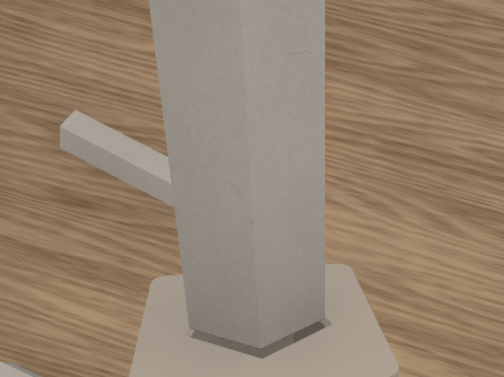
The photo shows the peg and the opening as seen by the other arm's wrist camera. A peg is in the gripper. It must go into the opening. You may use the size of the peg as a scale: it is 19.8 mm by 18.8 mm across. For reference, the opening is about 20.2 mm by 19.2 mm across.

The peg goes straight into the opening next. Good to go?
Yes. It's lined up and straight, so push it straight in.

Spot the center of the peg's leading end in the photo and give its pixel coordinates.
[256, 316]

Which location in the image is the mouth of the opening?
[257, 318]

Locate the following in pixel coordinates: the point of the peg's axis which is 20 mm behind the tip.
[248, 187]

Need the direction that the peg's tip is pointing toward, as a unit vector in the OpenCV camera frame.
[0.04, 0.88, 0.48]

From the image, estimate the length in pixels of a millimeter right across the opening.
6.6

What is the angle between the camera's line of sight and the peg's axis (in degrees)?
61

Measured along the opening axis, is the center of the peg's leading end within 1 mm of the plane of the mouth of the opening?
yes

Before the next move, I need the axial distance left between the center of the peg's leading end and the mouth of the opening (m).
0.0002

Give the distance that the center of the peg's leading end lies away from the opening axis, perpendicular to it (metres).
0.0001
